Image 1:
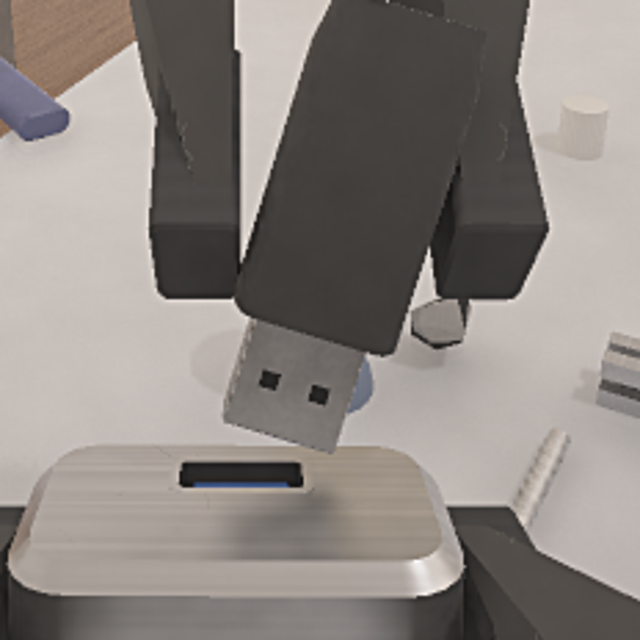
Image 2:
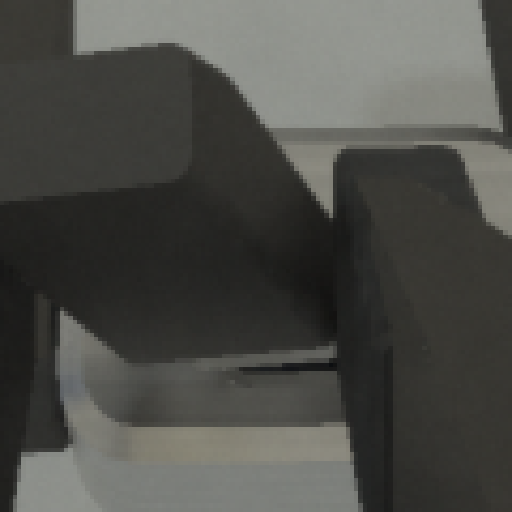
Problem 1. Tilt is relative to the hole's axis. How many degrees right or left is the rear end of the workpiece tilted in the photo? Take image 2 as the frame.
17° left.
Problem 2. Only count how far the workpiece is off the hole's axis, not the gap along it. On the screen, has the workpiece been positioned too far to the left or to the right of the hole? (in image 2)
It has been positioned too far to the left.
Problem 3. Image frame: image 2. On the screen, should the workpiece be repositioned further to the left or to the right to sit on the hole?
It should be repositioned further to the right.
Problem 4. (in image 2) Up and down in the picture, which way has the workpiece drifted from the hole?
Down
